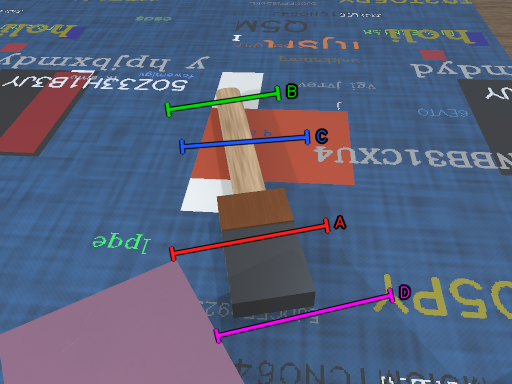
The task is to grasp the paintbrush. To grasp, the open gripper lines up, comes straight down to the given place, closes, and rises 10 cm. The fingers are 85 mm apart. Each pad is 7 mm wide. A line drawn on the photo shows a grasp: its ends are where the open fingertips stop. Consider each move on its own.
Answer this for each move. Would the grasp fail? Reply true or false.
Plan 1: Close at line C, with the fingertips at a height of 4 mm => false
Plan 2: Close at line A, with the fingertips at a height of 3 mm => false
